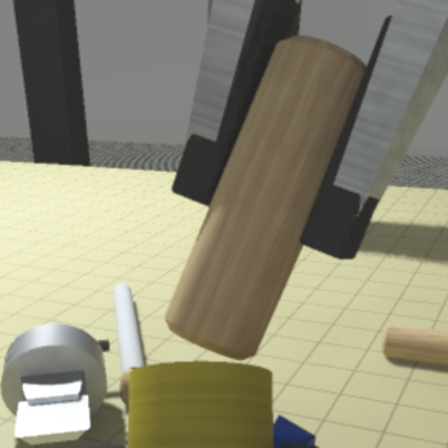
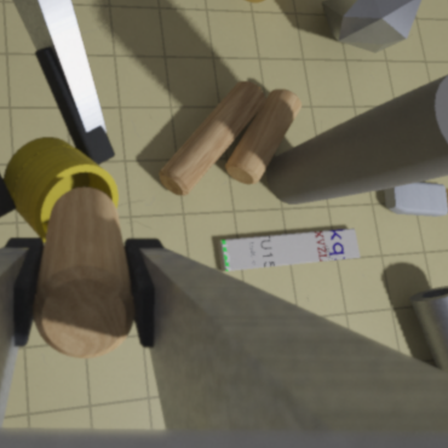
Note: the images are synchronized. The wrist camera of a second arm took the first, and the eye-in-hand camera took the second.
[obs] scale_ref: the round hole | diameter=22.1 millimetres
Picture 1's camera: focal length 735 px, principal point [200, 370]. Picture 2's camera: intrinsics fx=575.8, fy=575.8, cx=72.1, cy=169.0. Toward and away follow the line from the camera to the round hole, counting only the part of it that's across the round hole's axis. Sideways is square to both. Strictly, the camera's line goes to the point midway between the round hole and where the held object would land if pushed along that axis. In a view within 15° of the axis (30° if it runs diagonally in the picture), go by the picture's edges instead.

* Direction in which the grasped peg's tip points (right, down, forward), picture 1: [-0.39, 0.91, 0.15]
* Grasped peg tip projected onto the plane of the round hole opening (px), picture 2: [74, 209]
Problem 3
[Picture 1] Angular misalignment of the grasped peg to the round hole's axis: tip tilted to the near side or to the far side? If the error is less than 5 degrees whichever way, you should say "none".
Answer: Far side
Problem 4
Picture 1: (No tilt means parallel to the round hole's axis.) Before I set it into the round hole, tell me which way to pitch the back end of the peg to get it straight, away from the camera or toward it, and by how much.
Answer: Away from the camera by 20°
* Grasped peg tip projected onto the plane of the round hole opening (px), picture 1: [206, 374]
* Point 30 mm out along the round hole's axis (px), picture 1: [200, 219]
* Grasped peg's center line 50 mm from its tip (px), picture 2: [83, 306]
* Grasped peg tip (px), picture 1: [206, 344]
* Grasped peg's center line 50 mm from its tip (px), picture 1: [318, 80]
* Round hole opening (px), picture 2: [77, 208]
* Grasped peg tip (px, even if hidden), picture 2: [84, 218]
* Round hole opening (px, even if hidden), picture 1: [200, 374]
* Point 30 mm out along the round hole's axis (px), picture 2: [137, 263]
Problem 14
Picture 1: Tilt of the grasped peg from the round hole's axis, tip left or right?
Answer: Left
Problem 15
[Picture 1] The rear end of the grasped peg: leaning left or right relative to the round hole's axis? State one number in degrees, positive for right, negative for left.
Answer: 23
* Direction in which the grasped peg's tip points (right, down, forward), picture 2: [0.02, -0.24, 0.97]
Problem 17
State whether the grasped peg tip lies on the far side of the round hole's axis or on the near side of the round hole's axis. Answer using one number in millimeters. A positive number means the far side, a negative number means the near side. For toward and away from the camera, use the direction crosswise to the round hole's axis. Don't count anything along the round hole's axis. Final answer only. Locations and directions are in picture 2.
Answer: -0.7
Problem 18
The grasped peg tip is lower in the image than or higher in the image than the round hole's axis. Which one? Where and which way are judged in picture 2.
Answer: Lower
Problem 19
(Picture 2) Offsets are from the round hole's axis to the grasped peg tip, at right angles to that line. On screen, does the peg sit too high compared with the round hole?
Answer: No
